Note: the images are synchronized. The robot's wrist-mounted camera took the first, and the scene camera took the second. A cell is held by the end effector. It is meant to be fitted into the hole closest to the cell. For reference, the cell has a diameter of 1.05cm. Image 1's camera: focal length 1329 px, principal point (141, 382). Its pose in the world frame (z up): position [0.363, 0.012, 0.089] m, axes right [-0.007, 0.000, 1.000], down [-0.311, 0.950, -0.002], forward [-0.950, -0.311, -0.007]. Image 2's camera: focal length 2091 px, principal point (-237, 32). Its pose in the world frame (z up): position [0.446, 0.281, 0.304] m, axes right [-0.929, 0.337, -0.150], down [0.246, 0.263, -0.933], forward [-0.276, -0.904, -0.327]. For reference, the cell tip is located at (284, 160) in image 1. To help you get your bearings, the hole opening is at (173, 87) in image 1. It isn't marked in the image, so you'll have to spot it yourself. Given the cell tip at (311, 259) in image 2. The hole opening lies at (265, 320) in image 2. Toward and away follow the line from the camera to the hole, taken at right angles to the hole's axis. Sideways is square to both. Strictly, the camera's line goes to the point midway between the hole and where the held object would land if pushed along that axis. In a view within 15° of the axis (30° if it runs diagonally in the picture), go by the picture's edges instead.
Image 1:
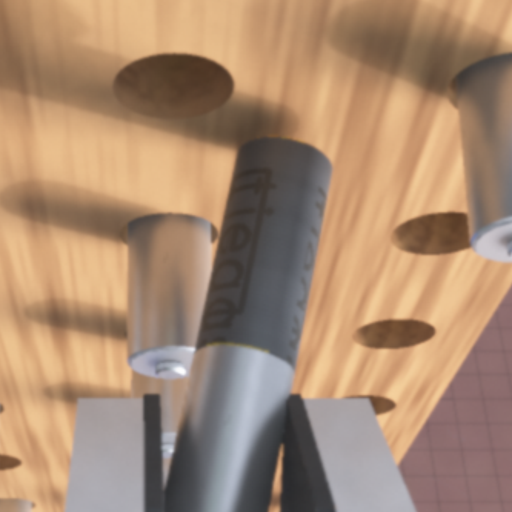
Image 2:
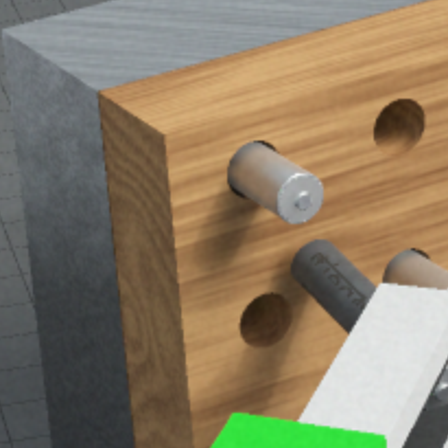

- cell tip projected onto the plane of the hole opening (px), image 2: (304, 254)
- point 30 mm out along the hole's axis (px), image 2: (348, 381)
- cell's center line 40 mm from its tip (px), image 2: (427, 376)
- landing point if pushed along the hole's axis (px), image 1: (283, 137)
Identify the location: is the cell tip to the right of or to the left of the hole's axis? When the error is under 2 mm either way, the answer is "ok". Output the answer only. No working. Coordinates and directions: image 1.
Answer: right
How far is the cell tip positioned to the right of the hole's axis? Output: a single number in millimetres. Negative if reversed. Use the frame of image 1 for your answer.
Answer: 11.4
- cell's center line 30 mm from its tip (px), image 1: (233, 418)
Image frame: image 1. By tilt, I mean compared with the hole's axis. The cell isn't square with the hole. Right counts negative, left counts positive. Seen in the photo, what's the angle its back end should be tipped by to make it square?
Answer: -12.0°
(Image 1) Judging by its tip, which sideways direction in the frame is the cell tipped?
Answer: Right
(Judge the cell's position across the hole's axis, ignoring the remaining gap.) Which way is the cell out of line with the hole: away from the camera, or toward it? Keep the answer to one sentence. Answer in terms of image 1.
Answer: It is out of line away from the camera.
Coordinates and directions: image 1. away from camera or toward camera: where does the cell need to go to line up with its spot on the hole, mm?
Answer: toward camera, 10.8 mm
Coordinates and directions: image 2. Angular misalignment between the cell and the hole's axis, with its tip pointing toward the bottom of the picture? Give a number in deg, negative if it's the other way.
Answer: -8.6
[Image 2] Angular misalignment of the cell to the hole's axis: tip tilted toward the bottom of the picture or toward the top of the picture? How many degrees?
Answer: up, 8.6°
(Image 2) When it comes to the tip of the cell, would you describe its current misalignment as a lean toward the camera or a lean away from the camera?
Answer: Toward
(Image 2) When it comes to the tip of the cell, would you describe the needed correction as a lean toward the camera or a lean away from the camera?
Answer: Away
